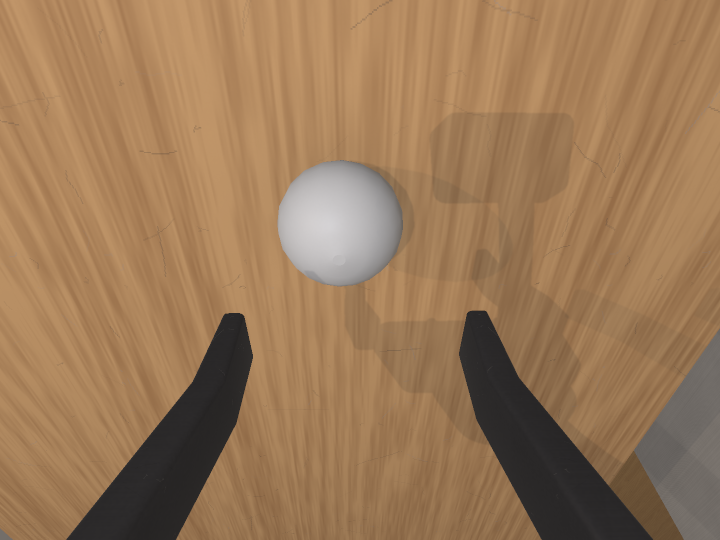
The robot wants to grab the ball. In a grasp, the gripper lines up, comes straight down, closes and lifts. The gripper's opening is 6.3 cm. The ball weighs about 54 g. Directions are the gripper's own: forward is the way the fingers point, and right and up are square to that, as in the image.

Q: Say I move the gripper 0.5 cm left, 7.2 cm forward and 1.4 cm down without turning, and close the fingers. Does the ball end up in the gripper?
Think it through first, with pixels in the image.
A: Open fingertips: (273, 244) and (413, 242)
Their height above the table: 3.4 cm
Way in: clear.
The fingers overlap it by 2.2 cm from their tips.
Width at the pads: 5.3 cm
Once gripped, the pads press on it about 10° from head-on.
Weight: about 54 g
Center of mass: (340, 224), 0.7 cm horizontally from the middle of where it's gripped
The pads can hold that.
Answer: Yes

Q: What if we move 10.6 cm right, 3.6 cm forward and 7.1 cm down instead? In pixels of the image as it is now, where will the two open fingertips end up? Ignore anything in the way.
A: (517, 386) and (652, 384)

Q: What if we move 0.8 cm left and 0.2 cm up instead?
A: (221, 333) and (437, 330)

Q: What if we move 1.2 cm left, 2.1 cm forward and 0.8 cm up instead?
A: (222, 272) and (417, 270)

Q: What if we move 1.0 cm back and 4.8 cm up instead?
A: (204, 207) and (504, 204)

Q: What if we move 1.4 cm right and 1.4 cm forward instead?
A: (302, 304) and (497, 302)

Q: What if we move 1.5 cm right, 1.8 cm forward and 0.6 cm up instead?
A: (303, 282) and (499, 280)

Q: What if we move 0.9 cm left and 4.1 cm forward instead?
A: (246, 256) and (416, 255)

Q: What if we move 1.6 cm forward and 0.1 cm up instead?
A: (258, 298) and (452, 296)
